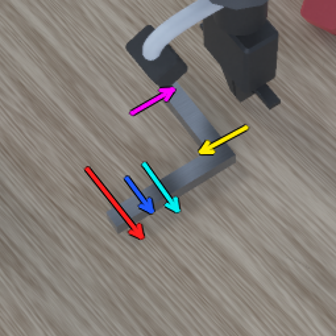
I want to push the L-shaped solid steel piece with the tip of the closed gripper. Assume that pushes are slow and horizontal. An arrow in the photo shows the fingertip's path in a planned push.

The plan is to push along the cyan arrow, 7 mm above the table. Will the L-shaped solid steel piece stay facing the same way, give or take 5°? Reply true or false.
false
